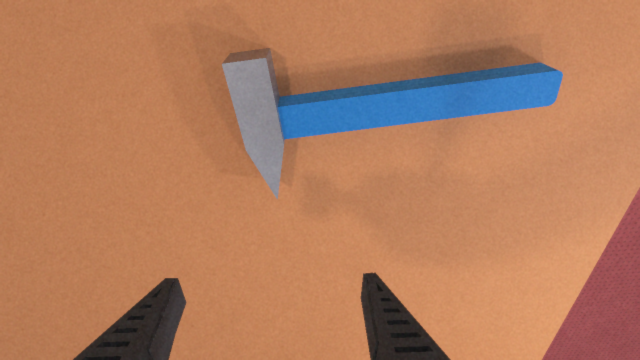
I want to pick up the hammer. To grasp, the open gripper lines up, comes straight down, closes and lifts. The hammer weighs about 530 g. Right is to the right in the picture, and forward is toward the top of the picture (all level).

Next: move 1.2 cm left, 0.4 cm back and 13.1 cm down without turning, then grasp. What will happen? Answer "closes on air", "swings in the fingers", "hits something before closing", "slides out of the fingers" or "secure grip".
secure grip
